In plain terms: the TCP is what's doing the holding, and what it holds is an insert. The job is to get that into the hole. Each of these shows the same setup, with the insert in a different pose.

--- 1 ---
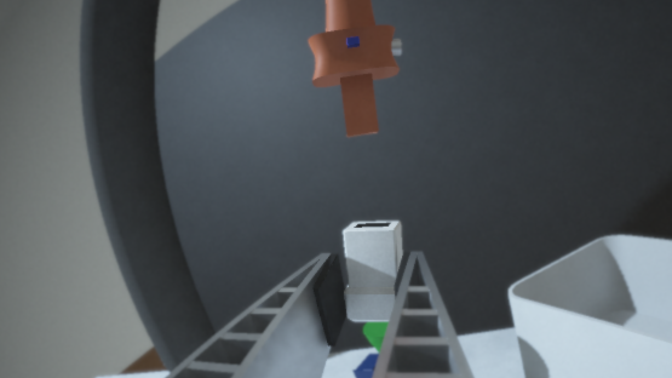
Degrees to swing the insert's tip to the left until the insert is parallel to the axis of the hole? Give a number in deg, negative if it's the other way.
6
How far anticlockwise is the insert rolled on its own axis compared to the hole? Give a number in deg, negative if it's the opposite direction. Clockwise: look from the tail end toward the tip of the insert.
16
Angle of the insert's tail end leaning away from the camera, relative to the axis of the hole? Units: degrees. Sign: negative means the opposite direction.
4
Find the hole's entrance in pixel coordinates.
(372, 225)
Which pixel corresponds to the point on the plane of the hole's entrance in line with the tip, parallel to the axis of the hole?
(367, 228)

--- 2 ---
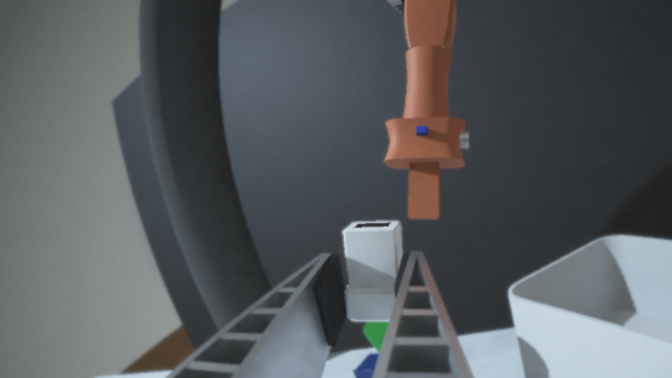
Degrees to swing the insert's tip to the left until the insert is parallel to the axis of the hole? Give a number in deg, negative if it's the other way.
-4
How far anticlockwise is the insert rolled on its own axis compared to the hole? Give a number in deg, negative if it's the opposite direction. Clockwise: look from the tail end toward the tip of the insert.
-2
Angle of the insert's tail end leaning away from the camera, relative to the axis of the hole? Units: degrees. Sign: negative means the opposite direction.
17
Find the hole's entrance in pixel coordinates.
(372, 225)
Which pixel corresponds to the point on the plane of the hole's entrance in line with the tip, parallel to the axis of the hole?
(423, 222)

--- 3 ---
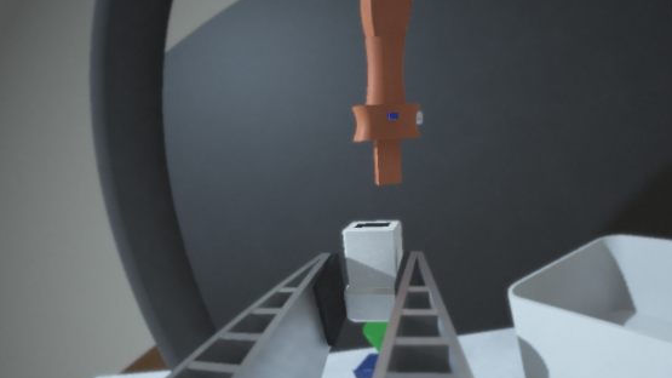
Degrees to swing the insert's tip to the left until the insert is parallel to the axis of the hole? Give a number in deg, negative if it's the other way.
0
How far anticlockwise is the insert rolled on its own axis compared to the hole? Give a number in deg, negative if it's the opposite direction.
27
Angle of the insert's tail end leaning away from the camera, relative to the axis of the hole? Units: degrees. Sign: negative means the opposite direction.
-1
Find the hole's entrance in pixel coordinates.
(372, 225)
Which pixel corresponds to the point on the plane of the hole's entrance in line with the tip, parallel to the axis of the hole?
(389, 205)

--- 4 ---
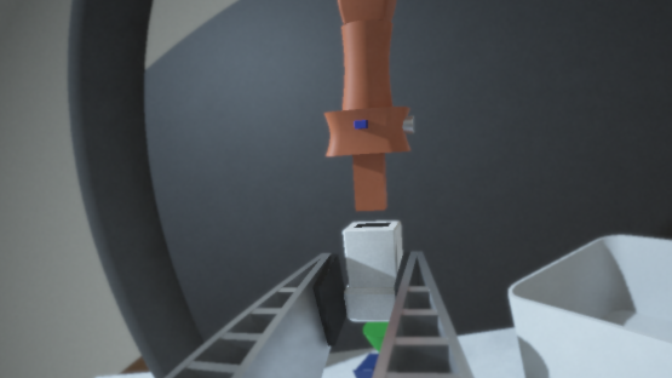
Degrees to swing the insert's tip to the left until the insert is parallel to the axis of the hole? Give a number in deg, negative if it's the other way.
0
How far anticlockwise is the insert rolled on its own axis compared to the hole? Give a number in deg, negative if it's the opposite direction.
0
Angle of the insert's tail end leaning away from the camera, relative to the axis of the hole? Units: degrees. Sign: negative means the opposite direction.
0
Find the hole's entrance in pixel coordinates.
(372, 225)
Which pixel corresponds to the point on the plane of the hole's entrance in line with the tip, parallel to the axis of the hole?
(372, 225)

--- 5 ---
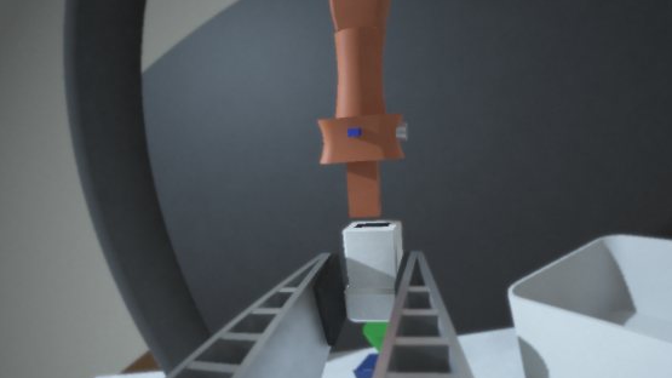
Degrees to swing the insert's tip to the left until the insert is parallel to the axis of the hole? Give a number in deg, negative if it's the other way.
0
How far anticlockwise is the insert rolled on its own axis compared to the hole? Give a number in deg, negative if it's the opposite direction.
0
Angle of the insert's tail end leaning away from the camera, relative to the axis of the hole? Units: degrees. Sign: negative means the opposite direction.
0
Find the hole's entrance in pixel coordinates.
(372, 225)
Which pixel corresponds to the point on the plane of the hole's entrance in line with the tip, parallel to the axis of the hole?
(366, 225)

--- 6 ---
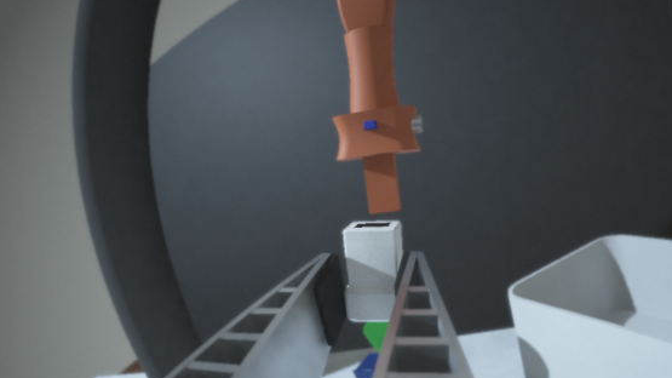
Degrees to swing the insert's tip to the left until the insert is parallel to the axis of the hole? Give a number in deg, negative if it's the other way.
4
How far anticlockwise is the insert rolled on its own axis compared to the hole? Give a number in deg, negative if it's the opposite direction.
0
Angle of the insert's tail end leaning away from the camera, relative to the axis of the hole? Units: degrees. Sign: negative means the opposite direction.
6
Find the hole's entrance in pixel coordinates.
(372, 225)
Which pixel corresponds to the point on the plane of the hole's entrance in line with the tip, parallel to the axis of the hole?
(385, 224)

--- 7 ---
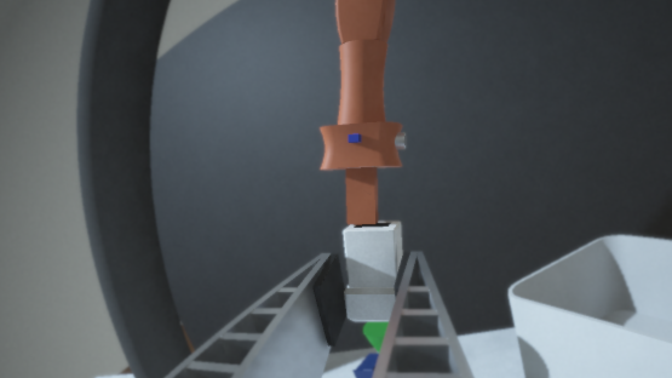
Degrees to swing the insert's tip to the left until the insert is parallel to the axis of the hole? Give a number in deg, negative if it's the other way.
-2
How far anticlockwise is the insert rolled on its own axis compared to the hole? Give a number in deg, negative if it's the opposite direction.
0
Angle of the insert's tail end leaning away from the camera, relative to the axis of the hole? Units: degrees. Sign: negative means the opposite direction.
6
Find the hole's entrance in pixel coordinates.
(372, 225)
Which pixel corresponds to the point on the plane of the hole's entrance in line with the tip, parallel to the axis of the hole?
(363, 225)

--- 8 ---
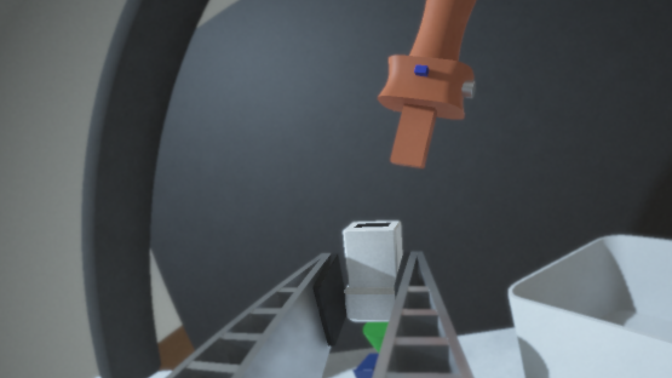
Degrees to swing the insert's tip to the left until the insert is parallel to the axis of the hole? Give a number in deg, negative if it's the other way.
-15
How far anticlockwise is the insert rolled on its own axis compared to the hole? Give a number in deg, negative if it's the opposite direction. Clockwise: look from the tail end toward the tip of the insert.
-9
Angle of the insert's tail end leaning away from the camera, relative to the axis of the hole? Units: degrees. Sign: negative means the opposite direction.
12
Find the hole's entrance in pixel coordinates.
(372, 225)
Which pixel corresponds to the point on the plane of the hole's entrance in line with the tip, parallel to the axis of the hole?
(409, 228)
